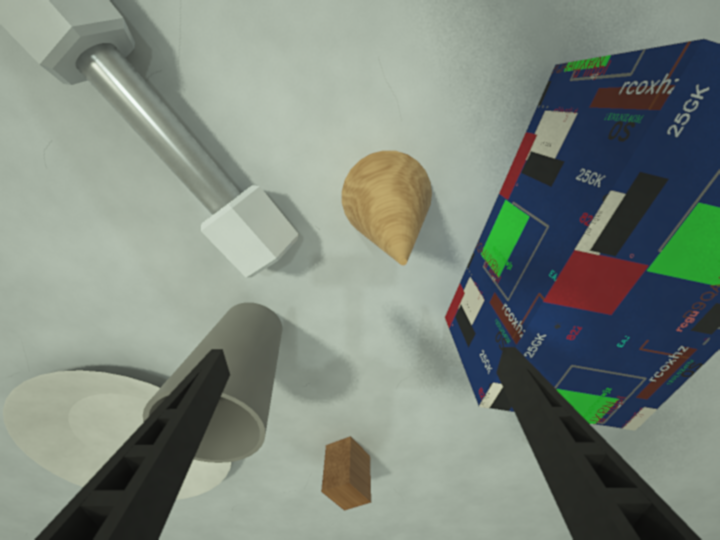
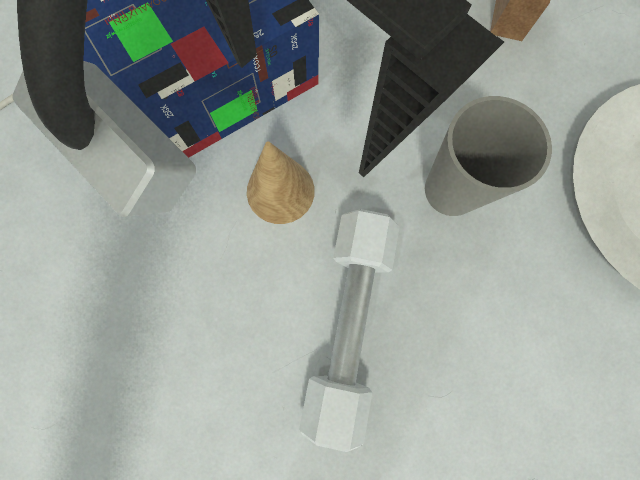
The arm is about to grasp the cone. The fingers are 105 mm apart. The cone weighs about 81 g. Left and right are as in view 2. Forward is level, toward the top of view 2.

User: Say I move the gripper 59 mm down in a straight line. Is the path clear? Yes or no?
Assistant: Yes
